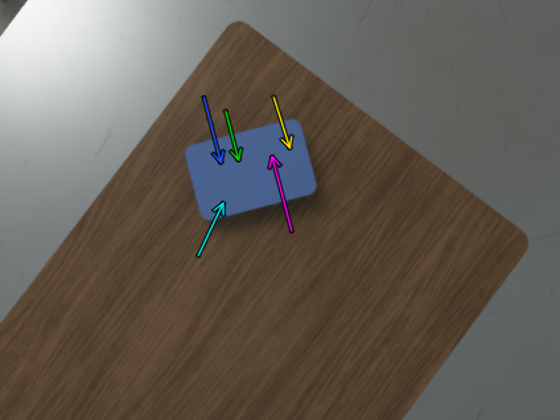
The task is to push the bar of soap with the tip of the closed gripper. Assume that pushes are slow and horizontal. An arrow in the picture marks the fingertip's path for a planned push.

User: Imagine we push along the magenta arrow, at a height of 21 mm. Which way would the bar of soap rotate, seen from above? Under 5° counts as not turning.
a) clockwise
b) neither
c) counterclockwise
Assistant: c
